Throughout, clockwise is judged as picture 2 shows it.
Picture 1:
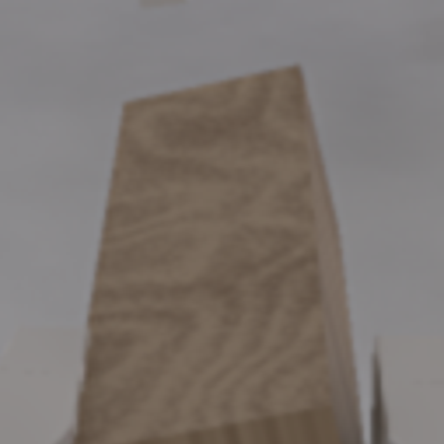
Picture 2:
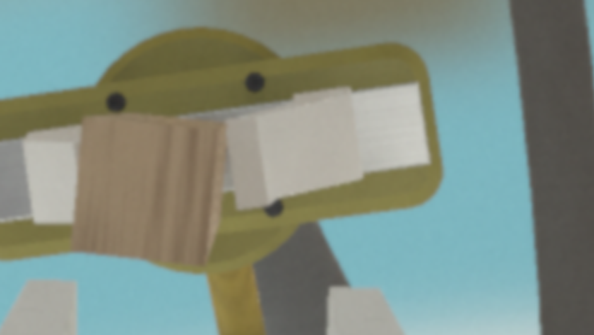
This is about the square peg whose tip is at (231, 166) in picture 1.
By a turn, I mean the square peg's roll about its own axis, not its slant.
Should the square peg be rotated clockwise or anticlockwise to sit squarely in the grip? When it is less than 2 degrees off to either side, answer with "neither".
anticlockwise
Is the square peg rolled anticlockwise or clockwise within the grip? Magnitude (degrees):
14 degrees clockwise
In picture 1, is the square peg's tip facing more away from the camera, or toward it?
away
